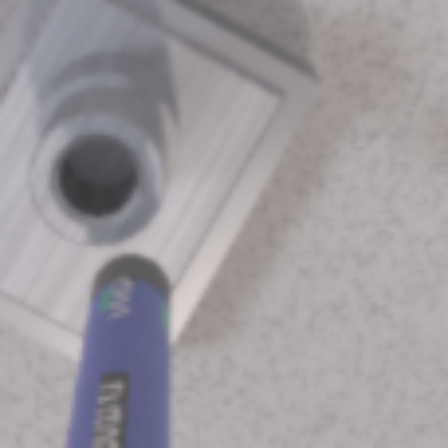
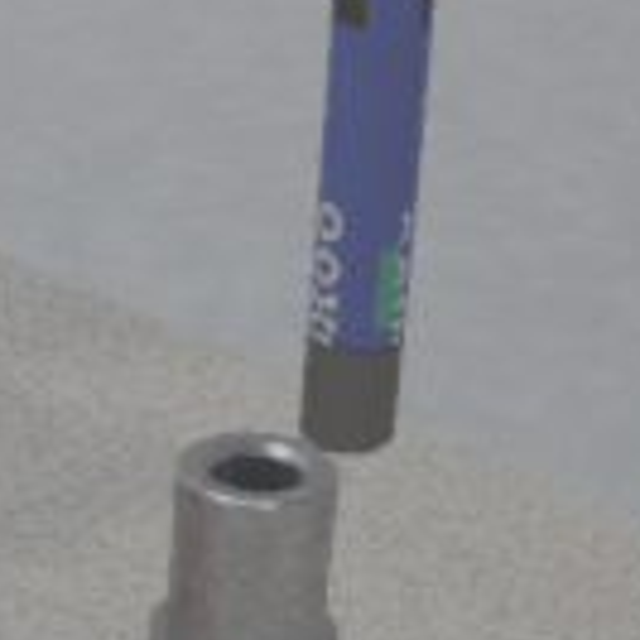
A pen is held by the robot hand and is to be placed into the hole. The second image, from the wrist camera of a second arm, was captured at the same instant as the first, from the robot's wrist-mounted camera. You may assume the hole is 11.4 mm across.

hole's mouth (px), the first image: (97, 180)
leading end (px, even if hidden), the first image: (131, 289)
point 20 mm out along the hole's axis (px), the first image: (90, 214)
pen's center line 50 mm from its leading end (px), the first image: (120, 419)
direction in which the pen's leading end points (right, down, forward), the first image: [0.00, -0.06, 1.00]
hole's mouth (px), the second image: (257, 466)
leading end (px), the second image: (345, 437)
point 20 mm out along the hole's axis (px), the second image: (269, 312)
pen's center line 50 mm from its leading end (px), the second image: (382, 11)
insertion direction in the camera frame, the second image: [-0.03, 0.94, 0.34]
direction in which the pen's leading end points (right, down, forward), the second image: [-0.03, 0.94, 0.34]
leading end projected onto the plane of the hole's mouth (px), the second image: (338, 512)
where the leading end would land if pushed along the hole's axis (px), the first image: (133, 270)

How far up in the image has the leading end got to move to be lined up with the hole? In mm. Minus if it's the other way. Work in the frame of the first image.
13

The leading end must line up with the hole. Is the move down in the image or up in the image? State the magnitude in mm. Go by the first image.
up, 13 mm

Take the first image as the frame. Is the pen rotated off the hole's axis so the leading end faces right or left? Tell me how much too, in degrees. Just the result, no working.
0 deg

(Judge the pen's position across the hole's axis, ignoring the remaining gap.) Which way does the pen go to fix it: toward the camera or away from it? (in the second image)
Away from the camera, 10 mm.
